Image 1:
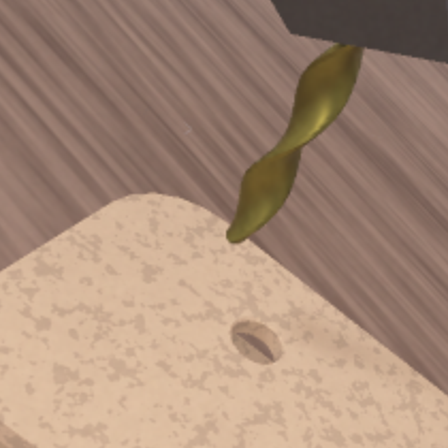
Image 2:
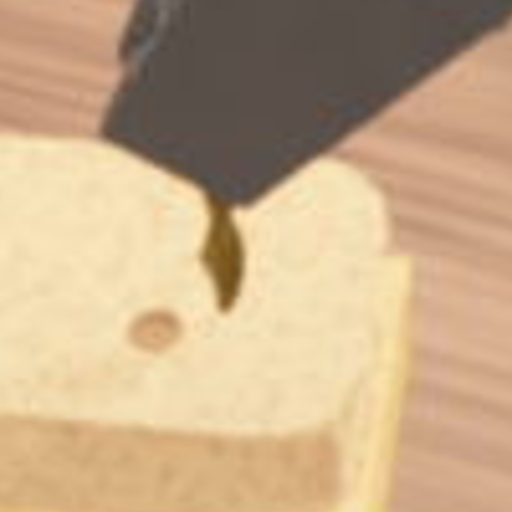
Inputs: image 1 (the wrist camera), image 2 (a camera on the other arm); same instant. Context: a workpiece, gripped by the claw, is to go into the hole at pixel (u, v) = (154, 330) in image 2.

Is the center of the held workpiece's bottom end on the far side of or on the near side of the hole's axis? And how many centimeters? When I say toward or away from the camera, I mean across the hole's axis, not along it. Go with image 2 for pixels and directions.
Near side, 0.5 cm
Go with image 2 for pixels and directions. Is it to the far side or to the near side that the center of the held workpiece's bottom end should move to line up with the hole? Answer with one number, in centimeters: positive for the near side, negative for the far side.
-0.5
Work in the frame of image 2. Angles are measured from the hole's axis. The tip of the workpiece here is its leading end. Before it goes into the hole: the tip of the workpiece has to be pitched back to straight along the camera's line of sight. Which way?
Toward the lens
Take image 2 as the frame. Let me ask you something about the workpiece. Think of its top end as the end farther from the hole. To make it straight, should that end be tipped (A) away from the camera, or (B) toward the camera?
A
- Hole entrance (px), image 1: (258, 340)
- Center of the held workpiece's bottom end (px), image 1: (237, 232)
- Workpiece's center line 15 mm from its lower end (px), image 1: (295, 137)
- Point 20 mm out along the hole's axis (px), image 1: (330, 233)
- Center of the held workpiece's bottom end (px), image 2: (225, 297)
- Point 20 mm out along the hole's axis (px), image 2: (141, 212)
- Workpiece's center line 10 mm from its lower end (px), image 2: (220, 242)
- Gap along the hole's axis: 1.0 cm
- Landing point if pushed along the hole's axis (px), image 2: (229, 352)
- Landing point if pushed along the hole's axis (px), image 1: (207, 284)
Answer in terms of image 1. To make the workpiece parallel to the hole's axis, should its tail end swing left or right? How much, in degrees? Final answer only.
Left, 1 degree
